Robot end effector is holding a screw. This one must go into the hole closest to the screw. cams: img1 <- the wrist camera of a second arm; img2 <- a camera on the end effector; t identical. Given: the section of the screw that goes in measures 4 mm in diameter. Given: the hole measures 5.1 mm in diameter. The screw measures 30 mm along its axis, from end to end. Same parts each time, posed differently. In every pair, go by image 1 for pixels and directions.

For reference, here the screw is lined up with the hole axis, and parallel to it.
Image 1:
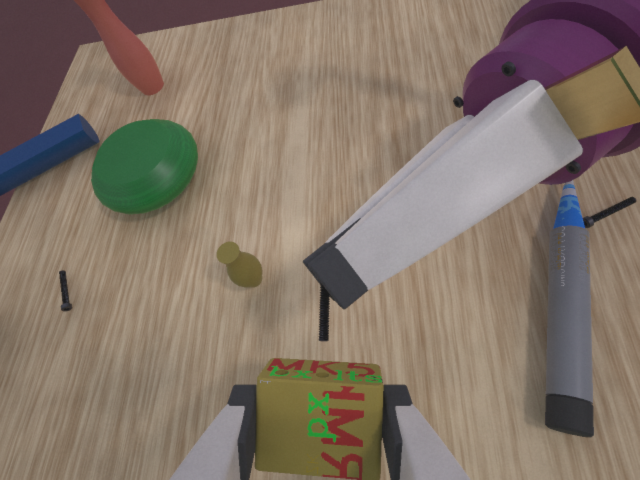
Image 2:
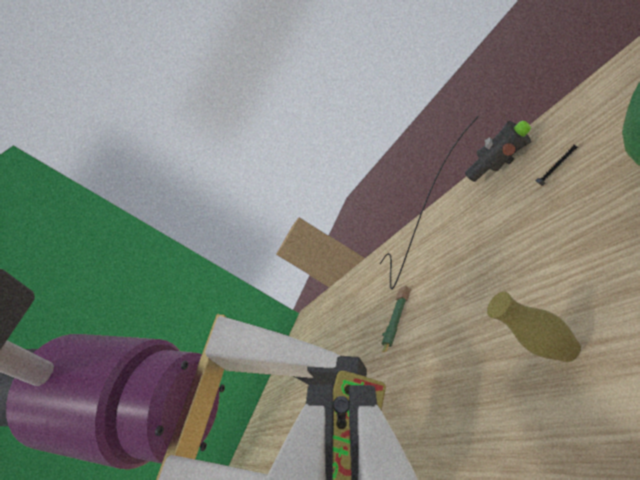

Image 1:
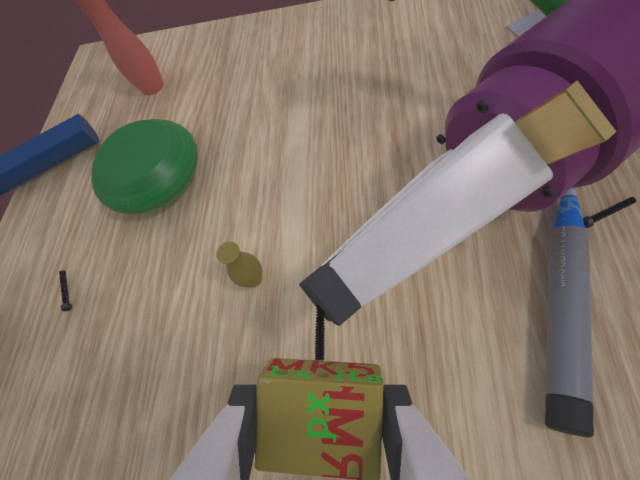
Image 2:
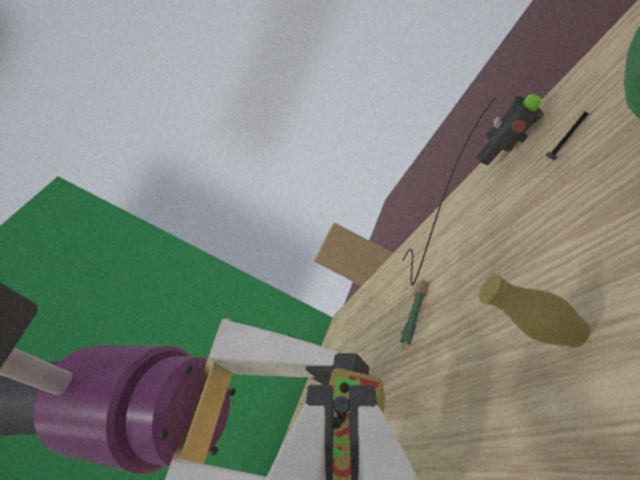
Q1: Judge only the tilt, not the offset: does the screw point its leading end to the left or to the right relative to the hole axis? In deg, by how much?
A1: right, 1°

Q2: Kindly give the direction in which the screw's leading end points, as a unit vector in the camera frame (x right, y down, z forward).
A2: [-0.02, 0.99, -0.12]
